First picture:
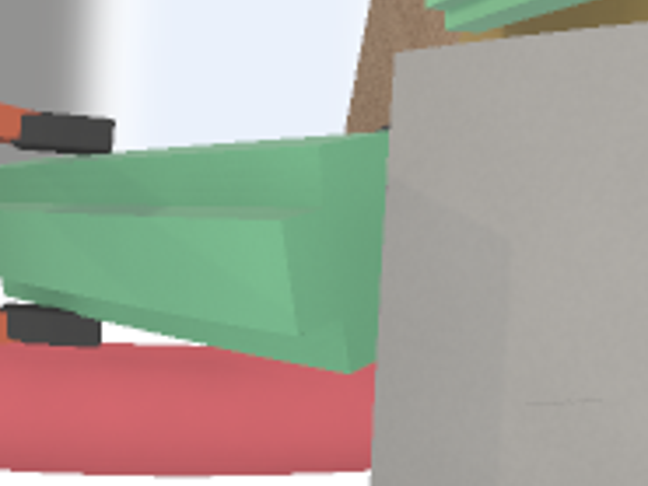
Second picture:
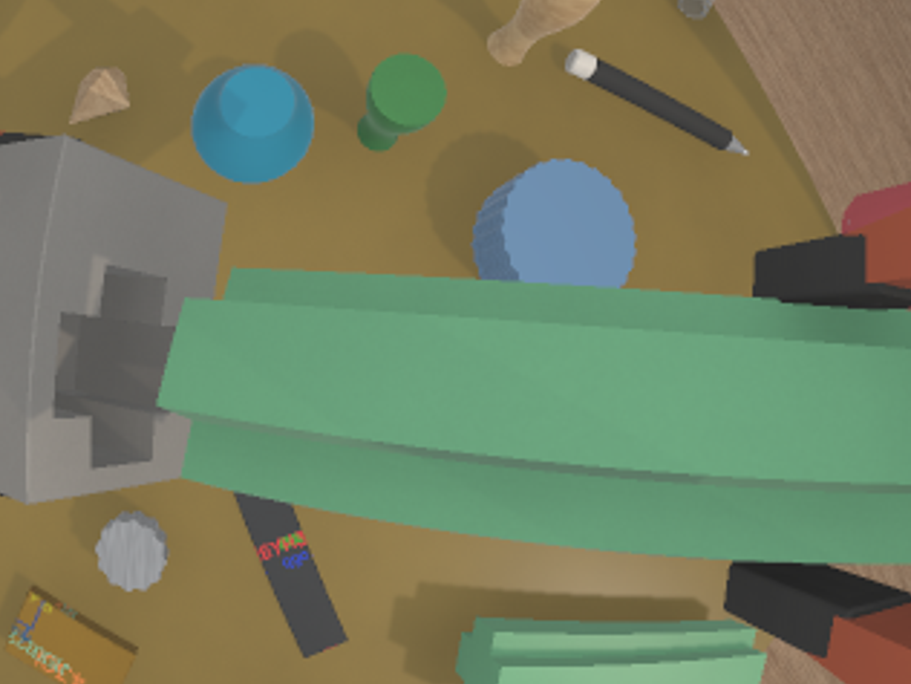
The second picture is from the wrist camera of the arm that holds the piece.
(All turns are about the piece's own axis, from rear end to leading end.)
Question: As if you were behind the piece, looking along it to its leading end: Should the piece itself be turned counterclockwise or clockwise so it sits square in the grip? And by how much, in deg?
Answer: Counterclockwise, 16°

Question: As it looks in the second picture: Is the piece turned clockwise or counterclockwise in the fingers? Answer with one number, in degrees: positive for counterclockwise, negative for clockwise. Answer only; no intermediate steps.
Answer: -16

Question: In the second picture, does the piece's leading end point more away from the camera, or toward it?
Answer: Away
